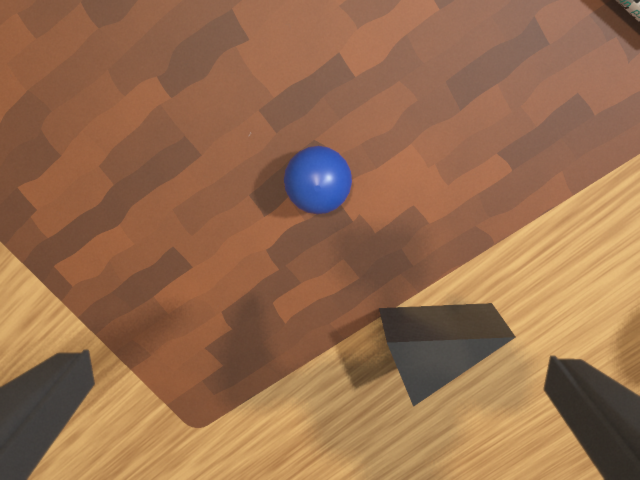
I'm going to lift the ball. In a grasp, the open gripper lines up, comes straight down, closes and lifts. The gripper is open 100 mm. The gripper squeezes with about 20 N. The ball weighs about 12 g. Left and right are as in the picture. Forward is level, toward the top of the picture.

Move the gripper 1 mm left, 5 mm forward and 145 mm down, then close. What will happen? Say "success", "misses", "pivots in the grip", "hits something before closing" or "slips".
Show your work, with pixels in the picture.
Open fingertips: (218, 186) and (420, 188)
Their height above the table: 20 mm
Way in: clear.
The fingers overlap it by 14 mm from their tips.
Width at the pads: 32 mm
Once gripped, the pads press on it about 10° from head-on.
Weight: about 12 g
Center of mass: (317, 180), 3 mm horizontally from the middle of where it's gripped
The pads can hold that.
Answer: success

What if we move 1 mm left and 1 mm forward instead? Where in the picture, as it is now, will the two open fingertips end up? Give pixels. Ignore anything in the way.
(88, 360) and (544, 366)

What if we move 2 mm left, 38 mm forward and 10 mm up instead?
(20, 215) and (592, 221)

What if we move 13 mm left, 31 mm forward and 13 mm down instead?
(39, 216) and (486, 221)

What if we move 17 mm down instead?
(122, 327) and (517, 332)

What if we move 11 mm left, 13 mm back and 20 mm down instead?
(92, 365) and (464, 369)
